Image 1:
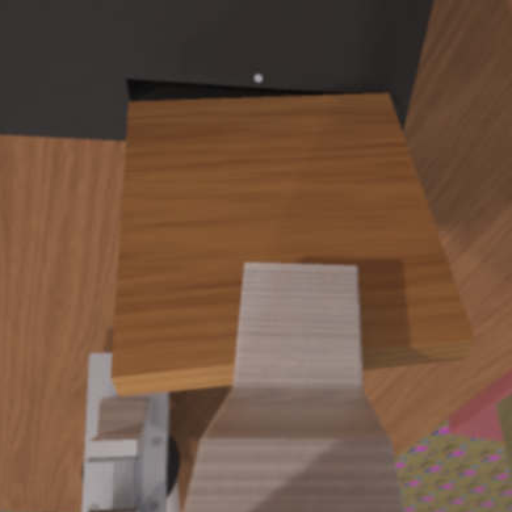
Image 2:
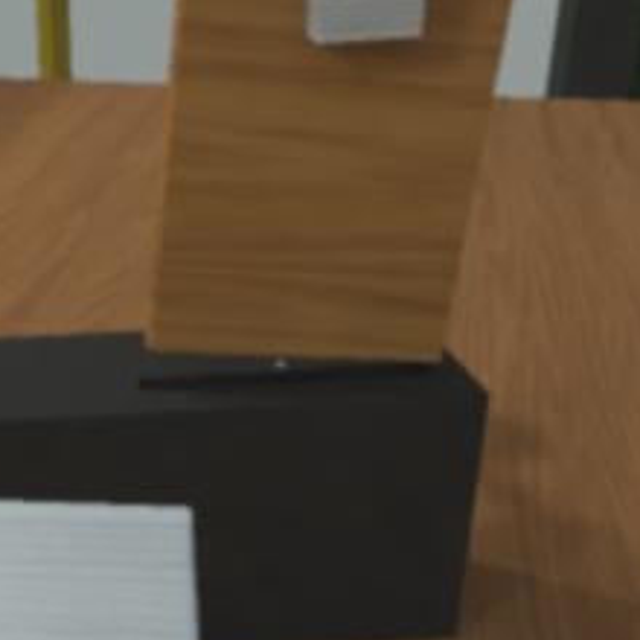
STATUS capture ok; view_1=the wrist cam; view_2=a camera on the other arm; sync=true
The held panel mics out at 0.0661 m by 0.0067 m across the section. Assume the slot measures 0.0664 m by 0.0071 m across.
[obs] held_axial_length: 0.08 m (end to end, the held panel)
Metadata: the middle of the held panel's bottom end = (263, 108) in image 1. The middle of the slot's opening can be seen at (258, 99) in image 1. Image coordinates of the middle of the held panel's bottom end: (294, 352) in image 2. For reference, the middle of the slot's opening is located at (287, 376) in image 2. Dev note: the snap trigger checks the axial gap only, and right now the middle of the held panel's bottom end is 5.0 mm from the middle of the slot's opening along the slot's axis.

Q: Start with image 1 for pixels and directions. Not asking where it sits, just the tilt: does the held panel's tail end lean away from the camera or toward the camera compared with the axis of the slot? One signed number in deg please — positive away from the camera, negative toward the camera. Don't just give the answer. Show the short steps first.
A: If it were straight, the held panel would be seen about 37° from end-on
It's seen about 35° from end-on
Its tail end leans 37 - 35 = 2° toward the camera, so its leading end points away from the camera
Final answer: -2
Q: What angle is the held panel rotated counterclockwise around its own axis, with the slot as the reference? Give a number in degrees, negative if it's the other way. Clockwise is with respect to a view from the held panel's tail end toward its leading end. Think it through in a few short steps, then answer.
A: Across its leading end, its midline runs from (131, 113) to (387, 103)
Matched to the slot, that would run from (130, 108) to (386, 108)
So it's rolled about 2° counterclockwise
Final answer: 2
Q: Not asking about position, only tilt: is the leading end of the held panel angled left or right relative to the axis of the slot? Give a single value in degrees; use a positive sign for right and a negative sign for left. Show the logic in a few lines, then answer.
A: Leading end at (263, 108)
50 mm back along its center line: (284, 249)
If it were straight, that would be at (261, 255)
The difference has a component of 23.2 px right
At about 4.72 px/mm, that's 23.2 / 4.72 = 4.9 mm
Its tail end leans asin(4.9 / 50) = 6° that way, so its leading end points left
Final answer: -6
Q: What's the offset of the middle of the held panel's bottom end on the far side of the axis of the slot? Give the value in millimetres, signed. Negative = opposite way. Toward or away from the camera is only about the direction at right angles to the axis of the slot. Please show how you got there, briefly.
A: Image 1: leading end at (263, 108), slot at (258, 99)
Image 2: leading end at (294, 352), slot at (287, 376)
Let g be the gap along the axis, d the offset away from image 1's camera, and s the offset to the right in image 1
s ≈ 1.5 mm
In image 1 it looks 2.1 mm out along the axis: 0.59 g + 0.81 d - 0.01 s = 2.1
In image 2 it looks 5.2 mm out along the axis: 0.94 g - 0.34 d + 0.08 s = 5.2
Solving: g = 5.0 mm, d = -1.0 mm
Final answer: -1.0
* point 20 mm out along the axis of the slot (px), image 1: (257, 149)
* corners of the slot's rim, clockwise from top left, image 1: (126, 79), (383, 96), (379, 117), (130, 102)
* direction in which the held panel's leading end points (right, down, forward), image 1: [-0.17, -0.80, 0.58]
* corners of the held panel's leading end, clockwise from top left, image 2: (144, 342), (429, 353), (439, 362), (150, 351)
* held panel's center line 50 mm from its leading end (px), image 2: (330, 109)
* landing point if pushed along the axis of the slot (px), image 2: (293, 374)
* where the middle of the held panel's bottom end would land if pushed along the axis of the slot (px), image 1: (264, 96)
